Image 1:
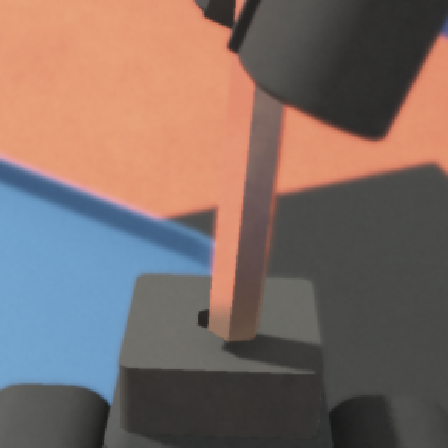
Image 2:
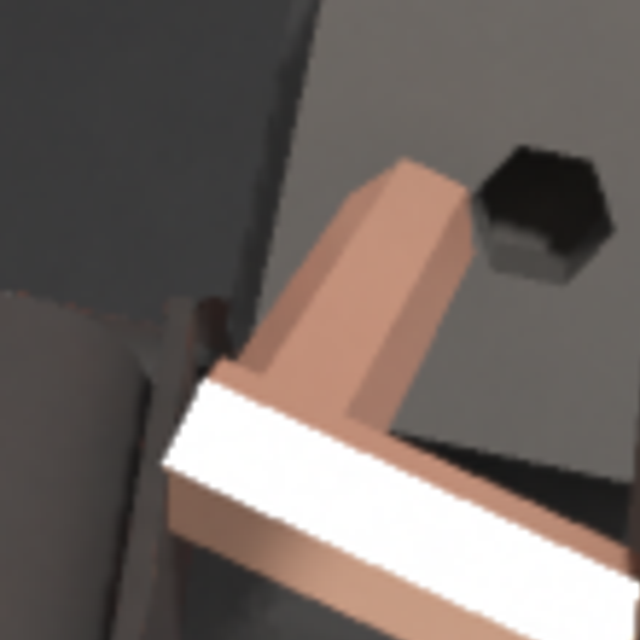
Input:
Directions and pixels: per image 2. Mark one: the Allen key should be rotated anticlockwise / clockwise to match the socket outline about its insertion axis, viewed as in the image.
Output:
anticlockwise

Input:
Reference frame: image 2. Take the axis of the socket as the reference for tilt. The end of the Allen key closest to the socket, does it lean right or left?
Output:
It leans right.

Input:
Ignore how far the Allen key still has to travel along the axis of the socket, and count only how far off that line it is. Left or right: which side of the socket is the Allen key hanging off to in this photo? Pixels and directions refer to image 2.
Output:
left

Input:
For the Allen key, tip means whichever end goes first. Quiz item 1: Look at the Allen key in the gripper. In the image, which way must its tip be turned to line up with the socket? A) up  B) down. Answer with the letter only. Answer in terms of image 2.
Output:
B
